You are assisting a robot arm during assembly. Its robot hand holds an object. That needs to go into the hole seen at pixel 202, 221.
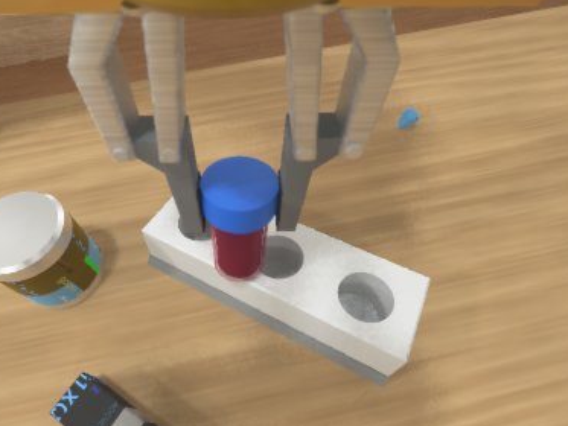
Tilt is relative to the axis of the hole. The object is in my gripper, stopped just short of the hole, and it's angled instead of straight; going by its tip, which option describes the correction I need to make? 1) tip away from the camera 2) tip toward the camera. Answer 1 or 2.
1
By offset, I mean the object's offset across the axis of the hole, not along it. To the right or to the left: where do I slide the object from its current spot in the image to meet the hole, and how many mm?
To the left, 17.2 mm
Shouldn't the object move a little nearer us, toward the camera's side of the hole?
No
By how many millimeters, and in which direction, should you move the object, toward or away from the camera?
30.0 mm away from the camera
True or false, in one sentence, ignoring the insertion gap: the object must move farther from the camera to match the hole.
True, it must move farther from the camera.
